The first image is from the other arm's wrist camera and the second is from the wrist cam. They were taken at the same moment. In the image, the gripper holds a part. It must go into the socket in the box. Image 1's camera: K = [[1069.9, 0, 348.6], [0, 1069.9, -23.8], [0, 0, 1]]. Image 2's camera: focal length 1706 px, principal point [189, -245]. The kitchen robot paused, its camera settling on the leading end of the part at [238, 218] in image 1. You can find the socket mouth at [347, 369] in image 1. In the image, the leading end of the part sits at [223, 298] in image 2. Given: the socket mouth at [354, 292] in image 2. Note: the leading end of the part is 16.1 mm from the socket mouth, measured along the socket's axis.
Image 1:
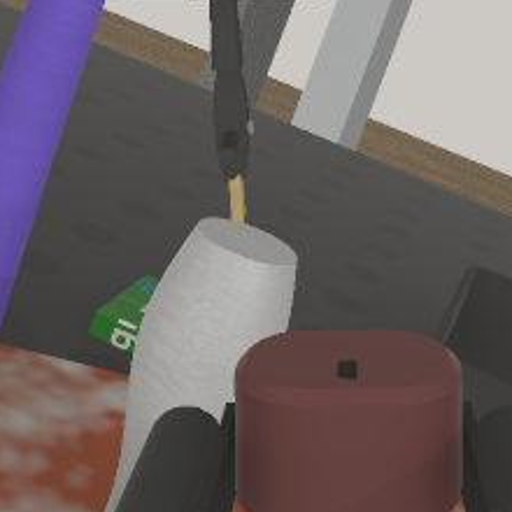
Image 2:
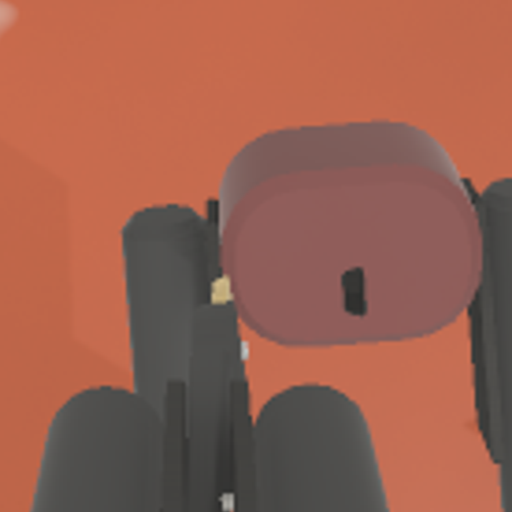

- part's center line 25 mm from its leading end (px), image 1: [224, 20]
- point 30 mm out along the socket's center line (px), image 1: [346, 121]
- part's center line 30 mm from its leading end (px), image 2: [209, 460]
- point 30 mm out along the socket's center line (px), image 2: [387, 433]
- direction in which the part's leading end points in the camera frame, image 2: [0.06, -0.11, 0.99]
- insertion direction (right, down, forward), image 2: [0.00, -0.10, 0.99]
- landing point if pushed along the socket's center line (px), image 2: [220, 234]
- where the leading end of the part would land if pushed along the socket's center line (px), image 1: [239, 343]
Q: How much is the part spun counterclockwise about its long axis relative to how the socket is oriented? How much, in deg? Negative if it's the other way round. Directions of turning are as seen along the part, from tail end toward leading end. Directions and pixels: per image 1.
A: 3
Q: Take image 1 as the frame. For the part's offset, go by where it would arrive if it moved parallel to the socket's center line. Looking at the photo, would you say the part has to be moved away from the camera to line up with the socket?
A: No
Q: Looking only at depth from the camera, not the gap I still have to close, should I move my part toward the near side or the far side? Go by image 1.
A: Toward the near side.
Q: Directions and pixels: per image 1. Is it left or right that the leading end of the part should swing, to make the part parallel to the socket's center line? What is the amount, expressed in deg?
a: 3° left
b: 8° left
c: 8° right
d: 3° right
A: a
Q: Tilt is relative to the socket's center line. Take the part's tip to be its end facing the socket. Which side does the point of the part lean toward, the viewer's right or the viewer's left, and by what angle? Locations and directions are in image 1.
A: The viewer's right, 3°
